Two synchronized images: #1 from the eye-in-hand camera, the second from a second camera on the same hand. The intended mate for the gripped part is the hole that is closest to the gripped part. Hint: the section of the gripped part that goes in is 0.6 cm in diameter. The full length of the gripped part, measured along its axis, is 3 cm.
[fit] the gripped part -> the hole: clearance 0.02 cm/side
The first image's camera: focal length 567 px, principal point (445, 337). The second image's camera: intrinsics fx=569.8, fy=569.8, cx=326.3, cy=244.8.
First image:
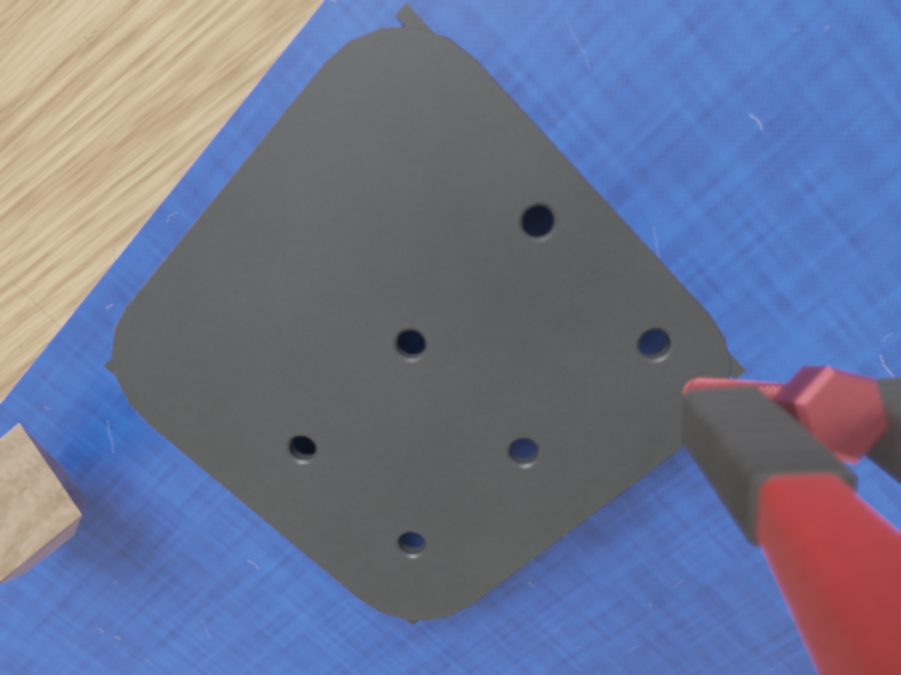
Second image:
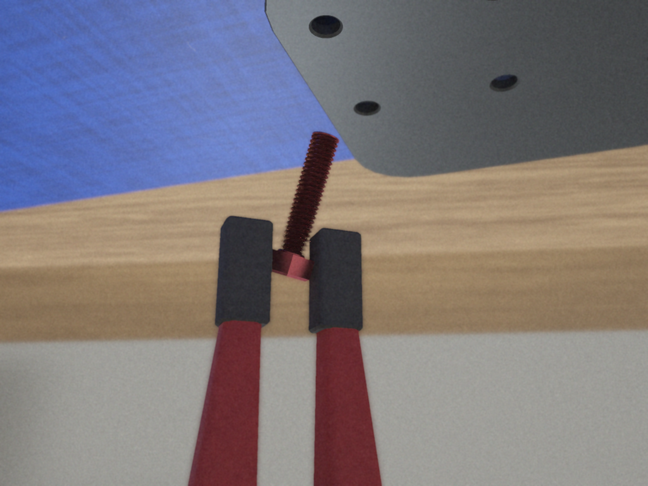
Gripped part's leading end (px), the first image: (699, 396)
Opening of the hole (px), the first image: (655, 345)
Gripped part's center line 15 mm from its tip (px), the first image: (759, 404)
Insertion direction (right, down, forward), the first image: [0.08, -0.31, 0.95]
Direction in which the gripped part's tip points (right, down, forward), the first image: [-0.07, 0.03, 1.00]
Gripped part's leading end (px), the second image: (326, 136)
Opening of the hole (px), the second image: (325, 27)
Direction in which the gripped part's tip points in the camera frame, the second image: [0.28, -0.96, 0.07]
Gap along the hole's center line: 26.4 mm
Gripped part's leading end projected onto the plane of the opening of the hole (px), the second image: (326, 28)
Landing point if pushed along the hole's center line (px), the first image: (654, 342)

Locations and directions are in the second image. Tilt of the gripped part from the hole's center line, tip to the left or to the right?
Right

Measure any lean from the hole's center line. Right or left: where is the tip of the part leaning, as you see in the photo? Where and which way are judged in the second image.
right

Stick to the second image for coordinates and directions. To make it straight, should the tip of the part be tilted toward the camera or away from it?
The tip should be tilted 14° away from the camera.

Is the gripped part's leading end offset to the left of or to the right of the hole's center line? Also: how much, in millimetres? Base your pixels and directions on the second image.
0.1 mm right

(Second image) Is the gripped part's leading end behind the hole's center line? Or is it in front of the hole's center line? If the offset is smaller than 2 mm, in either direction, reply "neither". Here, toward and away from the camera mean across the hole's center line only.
neither

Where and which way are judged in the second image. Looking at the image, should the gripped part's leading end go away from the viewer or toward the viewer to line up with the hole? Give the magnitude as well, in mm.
0.6 mm toward
